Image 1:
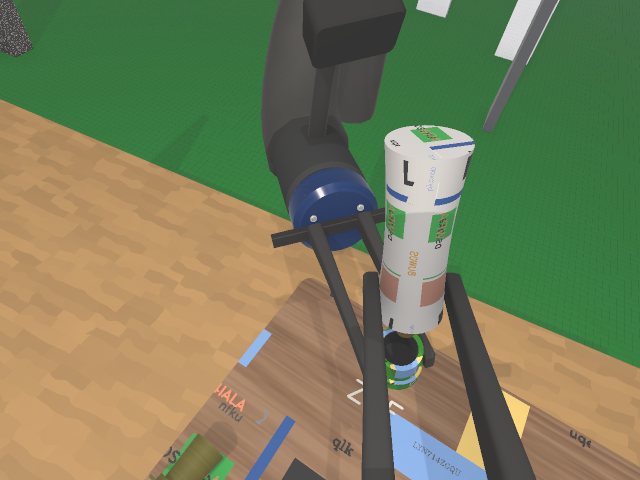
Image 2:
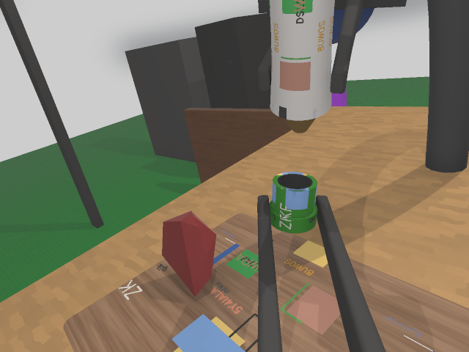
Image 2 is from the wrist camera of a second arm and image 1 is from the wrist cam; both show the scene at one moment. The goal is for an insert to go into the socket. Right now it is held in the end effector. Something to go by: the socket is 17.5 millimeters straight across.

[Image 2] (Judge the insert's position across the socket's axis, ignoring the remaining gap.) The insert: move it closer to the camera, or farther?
Closer
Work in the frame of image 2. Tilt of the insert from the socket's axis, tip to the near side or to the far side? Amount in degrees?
17.8 degrees to the far side
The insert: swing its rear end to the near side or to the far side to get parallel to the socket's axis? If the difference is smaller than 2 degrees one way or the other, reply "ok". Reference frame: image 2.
far side
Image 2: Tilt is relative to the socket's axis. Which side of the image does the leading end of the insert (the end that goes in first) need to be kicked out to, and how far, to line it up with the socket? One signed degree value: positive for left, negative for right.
2.9°
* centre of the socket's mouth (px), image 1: x=399, y=347
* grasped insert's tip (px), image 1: x=405, y=331
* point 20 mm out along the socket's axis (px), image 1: x=403, y=330
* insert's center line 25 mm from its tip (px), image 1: x=410, y=287
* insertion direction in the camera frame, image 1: [0.06, 0.60, 0.80]
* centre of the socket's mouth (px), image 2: x=294, y=181
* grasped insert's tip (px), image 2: x=299, y=128
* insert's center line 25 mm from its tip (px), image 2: x=300, y=80
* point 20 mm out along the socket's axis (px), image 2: x=297, y=144
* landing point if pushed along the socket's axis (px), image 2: x=296, y=178
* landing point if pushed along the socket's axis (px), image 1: x=400, y=355
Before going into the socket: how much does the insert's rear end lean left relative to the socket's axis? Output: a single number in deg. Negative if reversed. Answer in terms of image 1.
4.1
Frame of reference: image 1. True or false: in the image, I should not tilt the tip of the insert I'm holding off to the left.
False
